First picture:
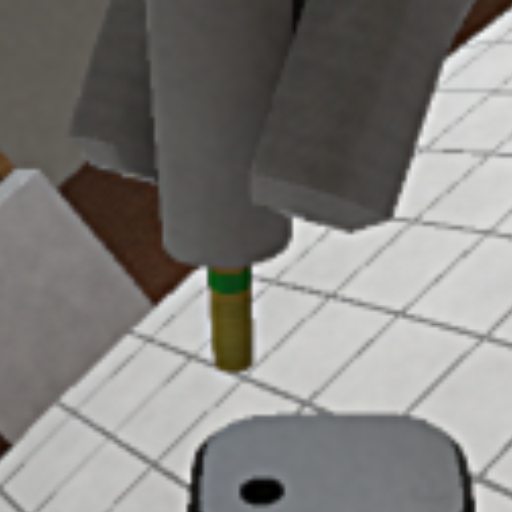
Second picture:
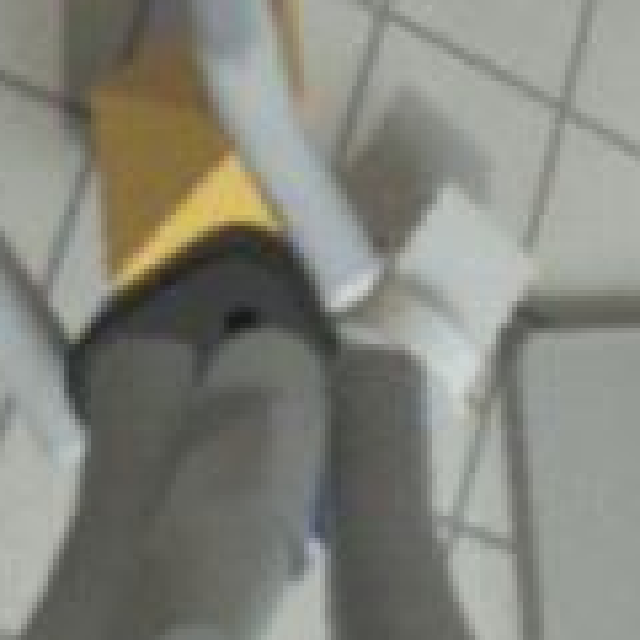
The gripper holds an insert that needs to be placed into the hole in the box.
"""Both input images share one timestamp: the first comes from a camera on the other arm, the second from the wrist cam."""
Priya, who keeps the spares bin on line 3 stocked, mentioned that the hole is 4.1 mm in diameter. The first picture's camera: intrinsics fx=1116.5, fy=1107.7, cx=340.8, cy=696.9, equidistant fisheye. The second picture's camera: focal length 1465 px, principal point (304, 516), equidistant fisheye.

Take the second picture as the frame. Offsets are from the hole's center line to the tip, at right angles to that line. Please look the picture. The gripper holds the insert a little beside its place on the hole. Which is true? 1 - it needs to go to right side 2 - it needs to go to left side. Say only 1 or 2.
2
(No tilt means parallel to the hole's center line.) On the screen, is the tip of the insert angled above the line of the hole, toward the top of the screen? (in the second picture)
No
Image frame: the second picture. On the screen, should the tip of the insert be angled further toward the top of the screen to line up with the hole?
Yes
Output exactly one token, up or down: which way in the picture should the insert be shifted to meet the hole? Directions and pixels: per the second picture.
up
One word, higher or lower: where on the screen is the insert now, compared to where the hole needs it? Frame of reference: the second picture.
lower
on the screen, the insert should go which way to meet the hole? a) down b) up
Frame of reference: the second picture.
b
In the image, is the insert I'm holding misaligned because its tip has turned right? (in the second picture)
Yes
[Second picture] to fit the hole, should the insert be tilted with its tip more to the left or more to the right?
left
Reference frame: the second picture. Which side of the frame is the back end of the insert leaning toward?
Left
